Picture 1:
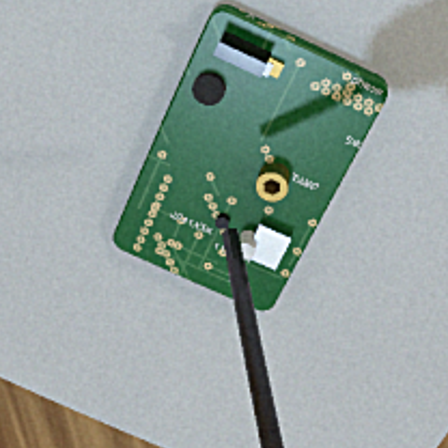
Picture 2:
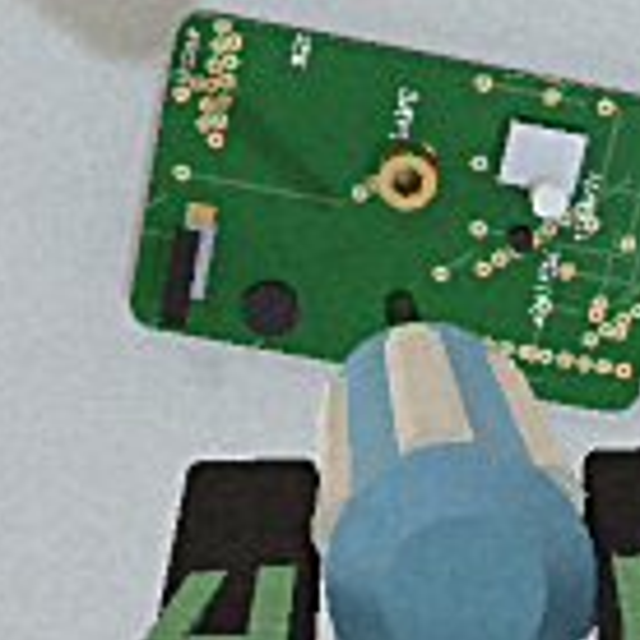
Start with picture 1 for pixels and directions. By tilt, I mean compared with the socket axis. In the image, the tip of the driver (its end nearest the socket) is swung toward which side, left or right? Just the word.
left

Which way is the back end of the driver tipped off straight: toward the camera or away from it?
The back end is tipped away from the camera.

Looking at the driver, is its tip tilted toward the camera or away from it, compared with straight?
toward

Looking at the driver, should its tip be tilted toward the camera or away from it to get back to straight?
away

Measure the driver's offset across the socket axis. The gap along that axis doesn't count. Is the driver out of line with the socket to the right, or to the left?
left

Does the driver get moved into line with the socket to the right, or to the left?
right
